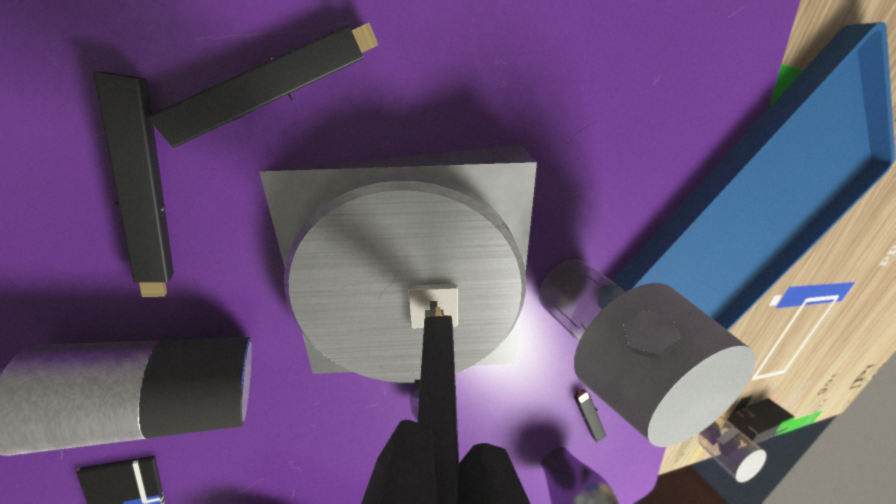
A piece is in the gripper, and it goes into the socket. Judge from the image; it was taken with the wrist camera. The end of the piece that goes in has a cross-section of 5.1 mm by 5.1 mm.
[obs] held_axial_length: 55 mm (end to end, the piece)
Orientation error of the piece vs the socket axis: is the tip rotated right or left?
Right

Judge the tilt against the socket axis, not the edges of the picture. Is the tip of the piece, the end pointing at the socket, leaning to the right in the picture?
Yes

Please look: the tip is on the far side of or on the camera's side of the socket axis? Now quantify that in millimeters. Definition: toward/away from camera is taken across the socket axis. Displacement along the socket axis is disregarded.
Camera's side, 0.1 mm

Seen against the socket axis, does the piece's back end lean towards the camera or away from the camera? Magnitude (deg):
0 deg

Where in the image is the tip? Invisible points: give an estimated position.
(438, 313)

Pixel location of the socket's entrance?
(433, 308)

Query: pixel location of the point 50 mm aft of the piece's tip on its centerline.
(437, 495)

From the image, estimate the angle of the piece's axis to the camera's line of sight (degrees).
38 deg

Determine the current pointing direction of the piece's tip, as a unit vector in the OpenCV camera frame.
[0.00, -0.47, 0.88]

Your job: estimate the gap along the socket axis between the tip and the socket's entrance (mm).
2.5 mm

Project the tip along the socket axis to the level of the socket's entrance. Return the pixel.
(438, 308)

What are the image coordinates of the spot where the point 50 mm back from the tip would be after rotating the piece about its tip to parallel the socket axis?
(449, 494)

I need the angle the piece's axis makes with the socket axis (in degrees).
2 deg
